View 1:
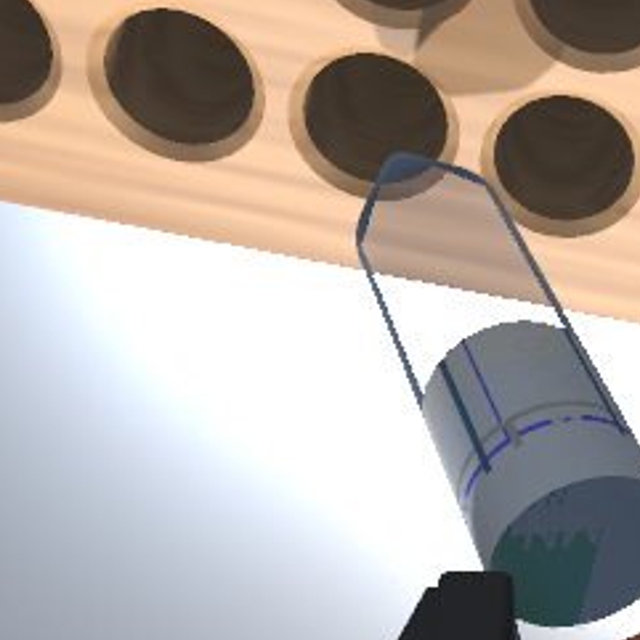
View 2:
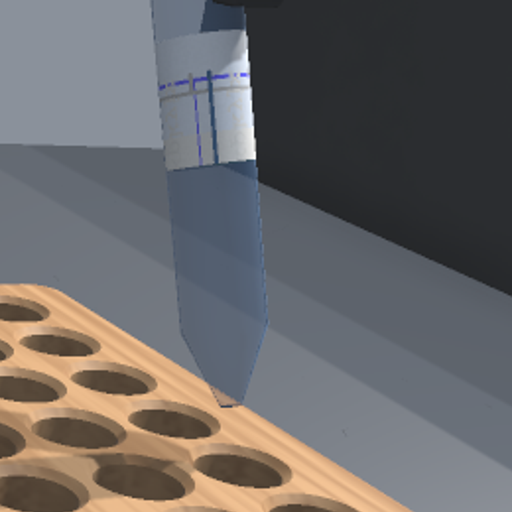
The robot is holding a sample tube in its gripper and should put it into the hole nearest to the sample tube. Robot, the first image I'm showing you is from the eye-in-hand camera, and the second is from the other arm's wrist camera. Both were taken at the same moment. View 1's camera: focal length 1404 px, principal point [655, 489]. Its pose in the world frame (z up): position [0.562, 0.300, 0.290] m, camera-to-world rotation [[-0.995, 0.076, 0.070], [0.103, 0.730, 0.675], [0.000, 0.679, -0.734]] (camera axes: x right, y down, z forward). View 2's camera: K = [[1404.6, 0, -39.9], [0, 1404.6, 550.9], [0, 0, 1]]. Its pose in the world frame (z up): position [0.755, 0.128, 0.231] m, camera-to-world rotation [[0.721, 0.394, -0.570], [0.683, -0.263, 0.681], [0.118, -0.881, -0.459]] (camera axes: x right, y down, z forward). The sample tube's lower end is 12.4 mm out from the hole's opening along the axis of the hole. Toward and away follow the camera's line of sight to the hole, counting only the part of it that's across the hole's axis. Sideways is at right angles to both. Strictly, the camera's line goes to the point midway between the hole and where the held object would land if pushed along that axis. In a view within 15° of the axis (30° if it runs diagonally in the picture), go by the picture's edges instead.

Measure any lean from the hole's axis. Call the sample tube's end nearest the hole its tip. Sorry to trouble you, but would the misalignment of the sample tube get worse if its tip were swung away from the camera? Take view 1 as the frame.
Yes
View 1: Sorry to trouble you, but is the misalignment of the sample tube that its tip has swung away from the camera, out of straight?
Yes
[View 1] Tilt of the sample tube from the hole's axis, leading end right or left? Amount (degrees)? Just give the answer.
19° left
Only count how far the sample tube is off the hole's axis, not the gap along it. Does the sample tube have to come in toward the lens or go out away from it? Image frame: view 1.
out
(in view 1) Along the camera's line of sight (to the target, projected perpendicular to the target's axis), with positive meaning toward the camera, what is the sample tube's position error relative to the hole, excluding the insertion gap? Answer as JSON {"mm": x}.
{"mm": 2.3}
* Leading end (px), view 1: [401, 168]
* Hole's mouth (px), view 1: [374, 126]
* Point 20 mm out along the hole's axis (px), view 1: [351, 201]
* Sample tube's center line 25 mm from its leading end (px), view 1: [447, 264]
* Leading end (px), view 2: [230, 405]
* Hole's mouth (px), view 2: [239, 465]
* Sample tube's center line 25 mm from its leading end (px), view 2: [221, 293]
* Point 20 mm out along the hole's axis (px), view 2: [258, 382]
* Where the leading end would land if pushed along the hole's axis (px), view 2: [219, 456]
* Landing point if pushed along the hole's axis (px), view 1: [412, 124]
